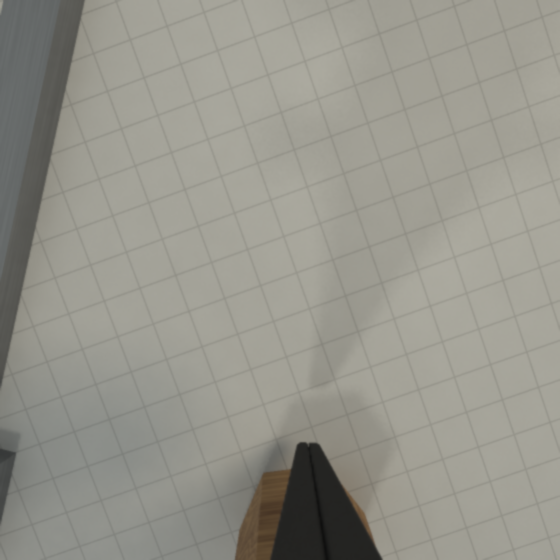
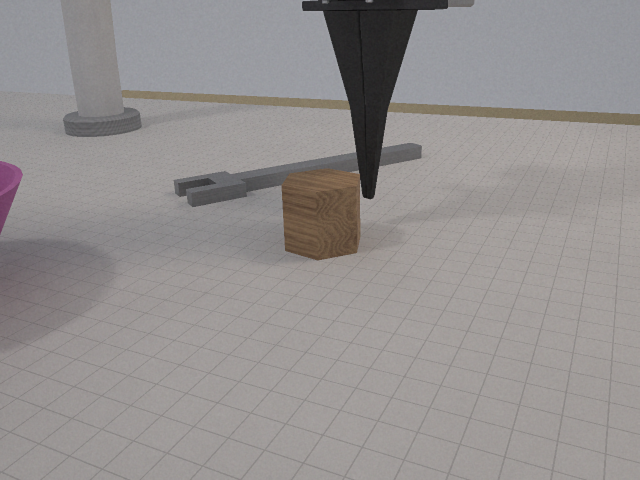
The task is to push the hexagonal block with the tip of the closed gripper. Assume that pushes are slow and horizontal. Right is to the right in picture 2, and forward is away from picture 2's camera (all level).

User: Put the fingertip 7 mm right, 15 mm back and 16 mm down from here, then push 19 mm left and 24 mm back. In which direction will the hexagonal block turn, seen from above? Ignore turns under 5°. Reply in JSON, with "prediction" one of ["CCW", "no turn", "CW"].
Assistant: {"prediction": "CW"}
